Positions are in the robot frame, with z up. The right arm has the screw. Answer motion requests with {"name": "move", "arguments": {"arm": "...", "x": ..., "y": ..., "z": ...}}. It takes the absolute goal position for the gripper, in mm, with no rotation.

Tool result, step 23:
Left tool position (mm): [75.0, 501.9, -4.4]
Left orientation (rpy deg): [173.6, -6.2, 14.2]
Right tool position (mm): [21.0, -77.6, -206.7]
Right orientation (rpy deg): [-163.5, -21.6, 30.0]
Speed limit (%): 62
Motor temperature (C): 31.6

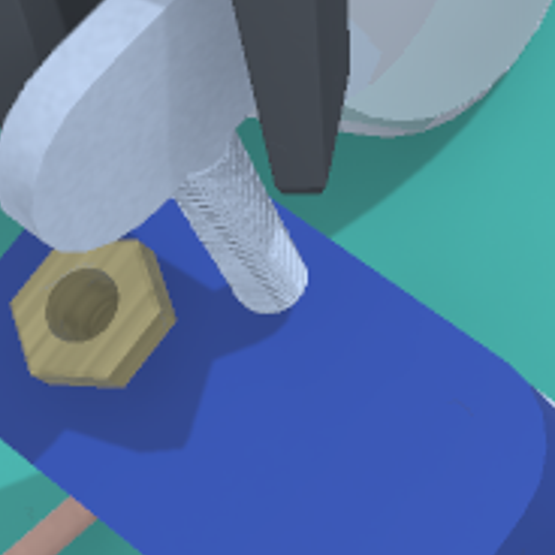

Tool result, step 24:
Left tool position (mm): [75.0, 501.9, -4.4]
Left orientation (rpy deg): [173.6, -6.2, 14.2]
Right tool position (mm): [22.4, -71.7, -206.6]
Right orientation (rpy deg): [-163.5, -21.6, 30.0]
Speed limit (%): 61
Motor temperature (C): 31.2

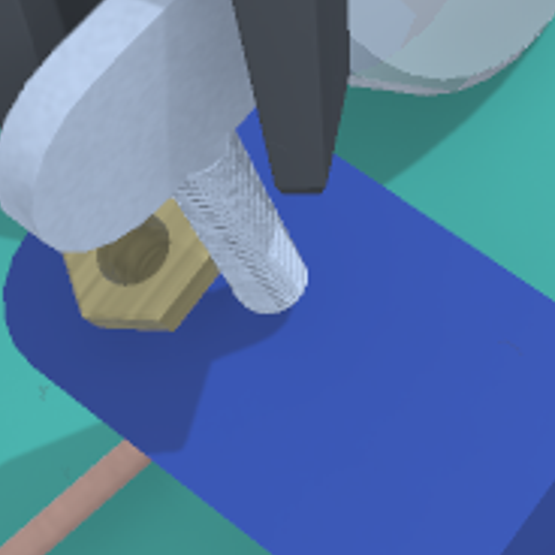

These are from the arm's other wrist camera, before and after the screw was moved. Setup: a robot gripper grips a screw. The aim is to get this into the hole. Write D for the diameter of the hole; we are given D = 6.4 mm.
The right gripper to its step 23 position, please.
{"name": "move", "arguments": {"arm": "right", "x": 21.0, "y": -77.6, "z": -206.7}}
